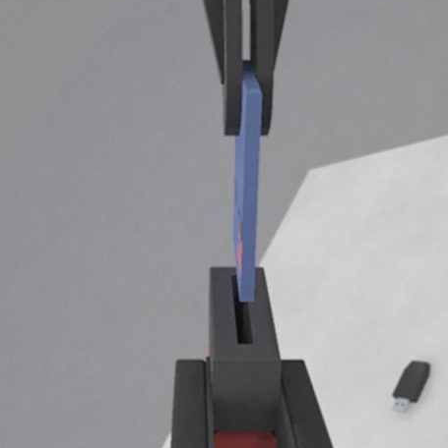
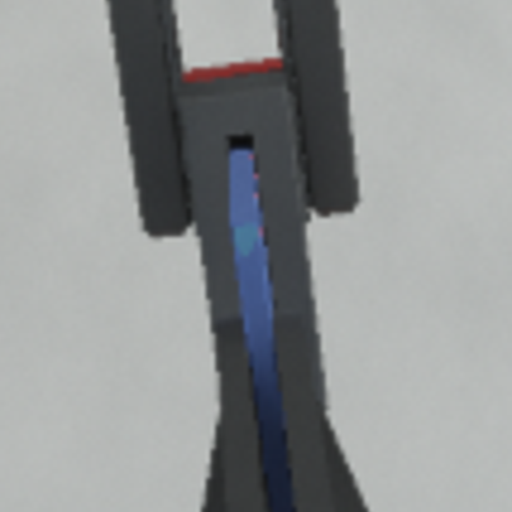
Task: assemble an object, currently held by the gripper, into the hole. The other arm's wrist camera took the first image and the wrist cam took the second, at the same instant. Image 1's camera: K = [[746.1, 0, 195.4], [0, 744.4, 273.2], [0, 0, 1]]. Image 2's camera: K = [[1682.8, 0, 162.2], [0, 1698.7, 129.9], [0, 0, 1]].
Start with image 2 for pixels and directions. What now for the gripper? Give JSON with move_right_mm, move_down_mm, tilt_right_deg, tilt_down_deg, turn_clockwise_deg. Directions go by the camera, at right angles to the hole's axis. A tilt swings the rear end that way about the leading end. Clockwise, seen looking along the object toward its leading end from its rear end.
{"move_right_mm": 0.0, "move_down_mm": 0.0, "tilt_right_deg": 0, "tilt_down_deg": 0, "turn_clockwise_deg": 0}

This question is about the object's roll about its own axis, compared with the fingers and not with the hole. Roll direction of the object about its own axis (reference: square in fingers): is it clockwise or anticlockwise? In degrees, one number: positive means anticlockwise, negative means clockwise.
0

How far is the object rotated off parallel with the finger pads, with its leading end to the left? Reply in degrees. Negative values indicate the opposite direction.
0
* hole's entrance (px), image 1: x=241, y=306
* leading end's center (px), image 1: x=242, y=267
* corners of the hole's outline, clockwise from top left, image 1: x=230, y=275, x=244, y=275, x=253, y=344, x=237, y=344
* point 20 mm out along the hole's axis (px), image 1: x=244, y=197
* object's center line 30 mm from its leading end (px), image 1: x=248, y=87
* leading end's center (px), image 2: x=257, y=276
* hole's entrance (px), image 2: x=255, y=258
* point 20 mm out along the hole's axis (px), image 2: x=260, y=312
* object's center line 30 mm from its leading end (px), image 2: x=265, y=373
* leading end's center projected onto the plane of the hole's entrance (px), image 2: x=255, y=258
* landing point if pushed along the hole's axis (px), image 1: x=241, y=306
